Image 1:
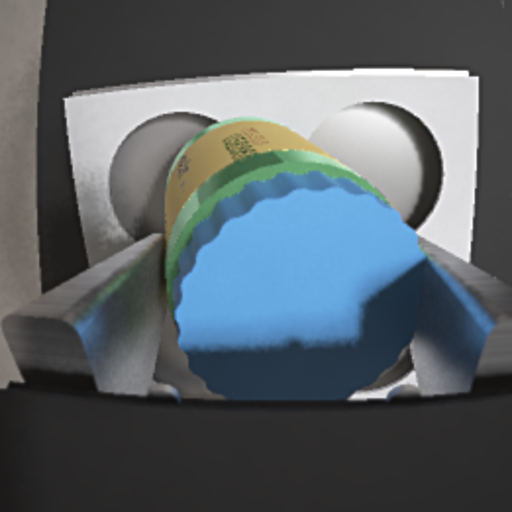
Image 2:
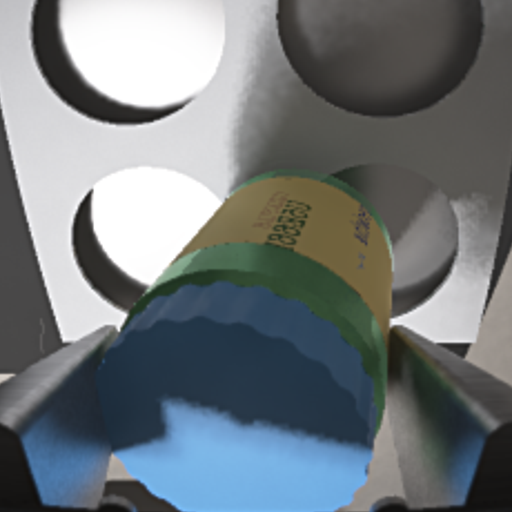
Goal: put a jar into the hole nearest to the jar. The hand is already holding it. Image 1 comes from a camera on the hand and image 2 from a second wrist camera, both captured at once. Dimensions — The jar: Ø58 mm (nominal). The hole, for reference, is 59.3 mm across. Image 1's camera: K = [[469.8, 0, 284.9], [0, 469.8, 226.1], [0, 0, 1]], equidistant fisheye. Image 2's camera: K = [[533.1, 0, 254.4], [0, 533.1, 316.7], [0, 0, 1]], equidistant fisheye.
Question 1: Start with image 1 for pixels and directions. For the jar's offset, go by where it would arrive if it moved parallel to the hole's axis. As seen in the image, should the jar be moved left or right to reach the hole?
Left
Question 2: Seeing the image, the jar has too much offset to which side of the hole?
The right
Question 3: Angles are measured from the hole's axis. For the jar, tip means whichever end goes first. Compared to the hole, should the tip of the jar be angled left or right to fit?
Right.
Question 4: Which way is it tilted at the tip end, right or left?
left
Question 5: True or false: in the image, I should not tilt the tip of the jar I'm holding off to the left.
True
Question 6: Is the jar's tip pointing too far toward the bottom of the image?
No
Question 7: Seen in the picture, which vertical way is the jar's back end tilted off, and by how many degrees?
Down, 4°
